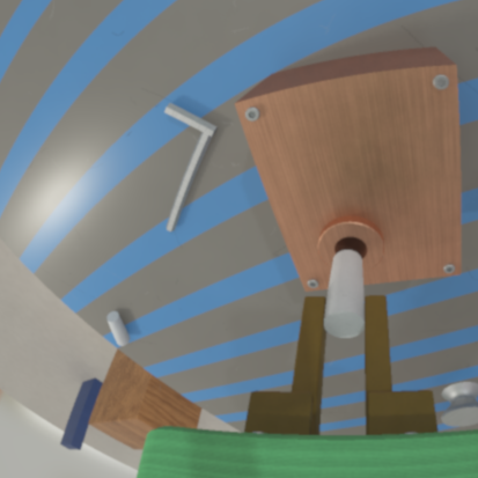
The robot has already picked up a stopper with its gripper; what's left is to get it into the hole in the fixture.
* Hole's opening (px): (350, 249)
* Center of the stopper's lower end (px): (347, 261)
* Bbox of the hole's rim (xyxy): [334, 236, 367, 262]
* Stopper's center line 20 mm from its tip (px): (345, 295)
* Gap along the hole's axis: 3.4 mm
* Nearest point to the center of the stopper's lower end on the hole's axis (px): (350, 255)
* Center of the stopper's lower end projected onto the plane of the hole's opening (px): (348, 256)
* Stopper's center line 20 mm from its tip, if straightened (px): (344, 297)
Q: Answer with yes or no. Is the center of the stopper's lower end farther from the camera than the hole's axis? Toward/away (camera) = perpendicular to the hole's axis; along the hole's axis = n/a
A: Yes
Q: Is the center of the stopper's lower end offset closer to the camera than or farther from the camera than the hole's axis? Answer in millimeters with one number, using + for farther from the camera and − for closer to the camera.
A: 3.5
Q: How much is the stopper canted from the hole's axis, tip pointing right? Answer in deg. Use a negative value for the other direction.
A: -1
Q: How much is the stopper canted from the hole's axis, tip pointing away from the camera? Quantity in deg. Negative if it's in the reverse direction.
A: 2
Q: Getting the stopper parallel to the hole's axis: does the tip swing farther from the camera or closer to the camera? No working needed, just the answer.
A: Closer
